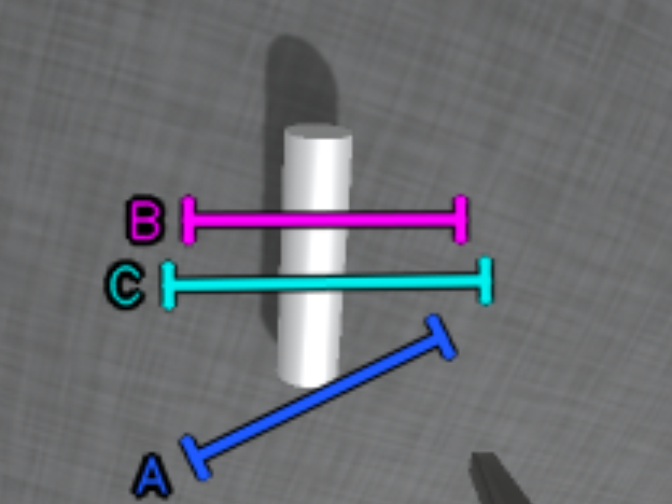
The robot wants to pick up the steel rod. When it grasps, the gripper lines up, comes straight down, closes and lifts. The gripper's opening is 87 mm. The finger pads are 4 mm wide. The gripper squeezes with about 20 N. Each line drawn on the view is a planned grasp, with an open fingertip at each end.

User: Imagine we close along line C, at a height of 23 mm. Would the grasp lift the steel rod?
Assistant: No
